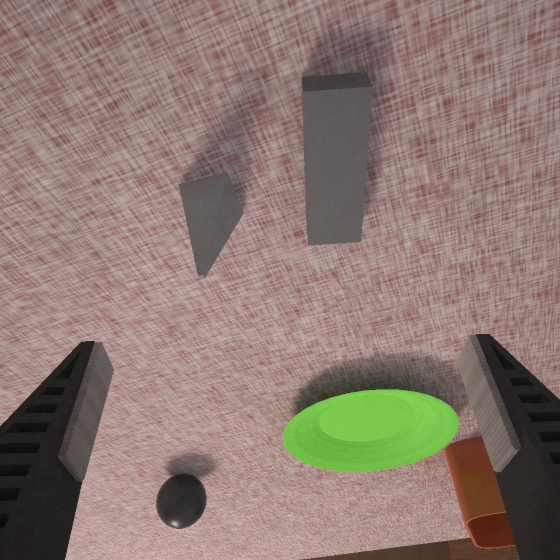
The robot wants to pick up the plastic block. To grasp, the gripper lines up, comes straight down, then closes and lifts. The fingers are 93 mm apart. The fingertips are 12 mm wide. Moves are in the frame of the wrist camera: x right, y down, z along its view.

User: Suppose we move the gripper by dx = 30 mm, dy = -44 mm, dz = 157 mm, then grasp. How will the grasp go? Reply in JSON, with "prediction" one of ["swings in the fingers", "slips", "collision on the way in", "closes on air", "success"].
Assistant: {"prediction": "success"}
